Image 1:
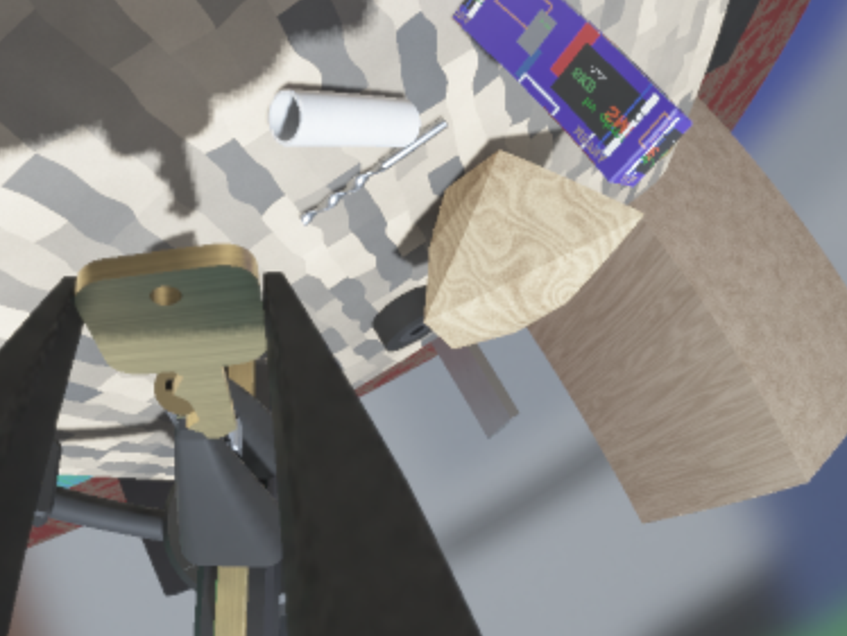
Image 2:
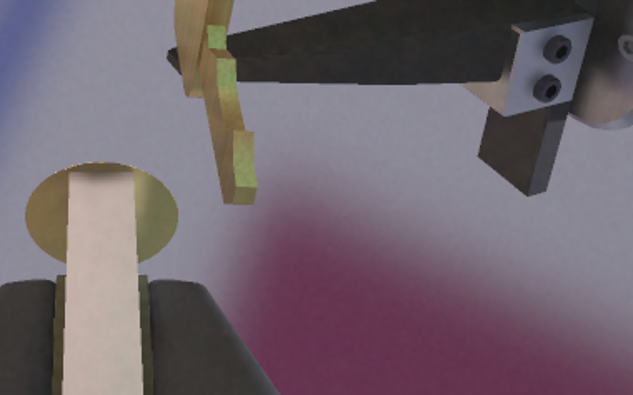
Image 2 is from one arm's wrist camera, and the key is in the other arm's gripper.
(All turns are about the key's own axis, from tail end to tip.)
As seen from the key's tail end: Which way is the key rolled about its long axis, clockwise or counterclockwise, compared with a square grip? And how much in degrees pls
counterclockwise, 3.1 deg

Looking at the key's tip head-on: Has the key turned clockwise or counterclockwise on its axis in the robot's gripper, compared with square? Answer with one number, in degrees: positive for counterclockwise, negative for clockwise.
-3.1

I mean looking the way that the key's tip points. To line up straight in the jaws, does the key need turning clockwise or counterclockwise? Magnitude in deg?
clockwise, 3.1 deg
